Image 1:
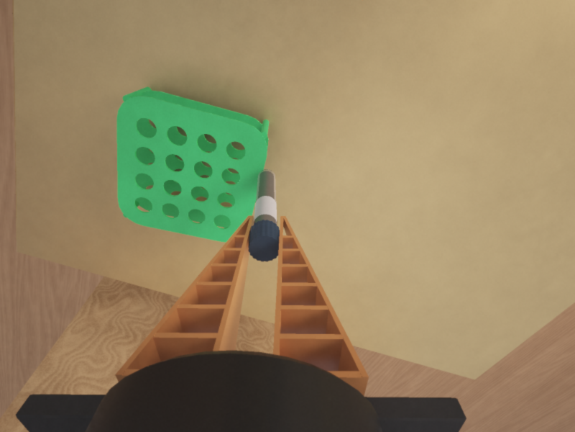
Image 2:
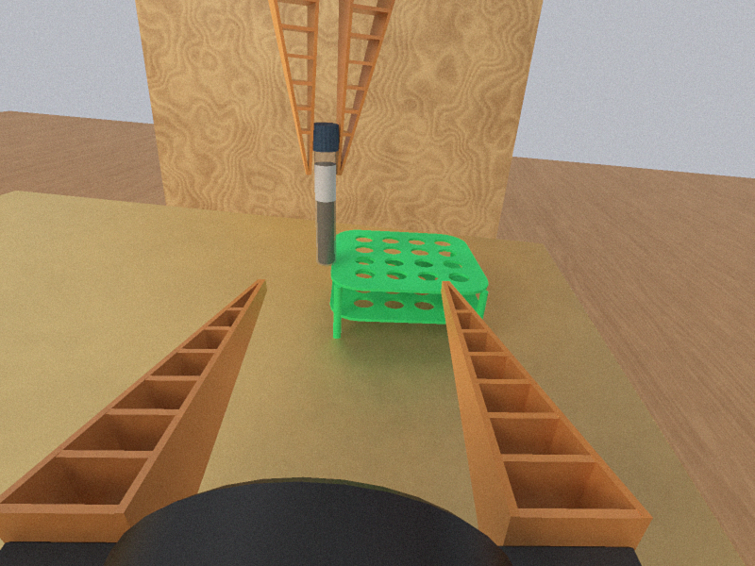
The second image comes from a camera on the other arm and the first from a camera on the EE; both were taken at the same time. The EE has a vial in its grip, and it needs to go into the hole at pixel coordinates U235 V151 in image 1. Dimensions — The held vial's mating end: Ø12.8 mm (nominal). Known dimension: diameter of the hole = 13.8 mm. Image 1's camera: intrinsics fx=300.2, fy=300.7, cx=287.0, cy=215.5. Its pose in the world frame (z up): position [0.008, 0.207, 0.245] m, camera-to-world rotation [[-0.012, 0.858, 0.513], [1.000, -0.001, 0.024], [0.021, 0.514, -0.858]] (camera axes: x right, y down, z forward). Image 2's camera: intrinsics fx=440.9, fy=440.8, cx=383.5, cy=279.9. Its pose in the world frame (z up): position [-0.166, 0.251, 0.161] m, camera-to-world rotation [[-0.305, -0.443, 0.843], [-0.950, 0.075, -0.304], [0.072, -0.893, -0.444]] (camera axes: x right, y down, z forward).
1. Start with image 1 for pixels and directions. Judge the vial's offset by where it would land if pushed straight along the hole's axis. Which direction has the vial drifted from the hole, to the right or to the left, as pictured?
It has drifted to the right.
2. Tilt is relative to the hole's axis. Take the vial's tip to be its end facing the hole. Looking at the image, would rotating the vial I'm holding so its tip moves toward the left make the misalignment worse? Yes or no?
Yes
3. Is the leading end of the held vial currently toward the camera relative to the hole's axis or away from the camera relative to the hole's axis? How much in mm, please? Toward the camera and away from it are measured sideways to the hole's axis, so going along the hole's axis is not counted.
away, 13.4 mm
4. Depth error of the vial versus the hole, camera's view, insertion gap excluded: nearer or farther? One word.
farther
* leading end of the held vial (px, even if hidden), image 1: (266, 176)
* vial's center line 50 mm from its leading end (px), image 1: (265, 210)
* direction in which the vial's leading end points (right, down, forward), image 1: [-0.05, -0.52, 0.86]
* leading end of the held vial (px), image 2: (326, 262)
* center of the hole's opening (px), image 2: (365, 273)
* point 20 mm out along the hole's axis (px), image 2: (367, 244)
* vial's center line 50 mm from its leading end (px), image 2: (325, 188)
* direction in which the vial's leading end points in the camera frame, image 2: [-0.05, 0.89, 0.45]
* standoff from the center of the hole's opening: 0.3 mm
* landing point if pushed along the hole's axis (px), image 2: (326, 263)
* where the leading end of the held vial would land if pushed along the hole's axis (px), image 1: (266, 176)
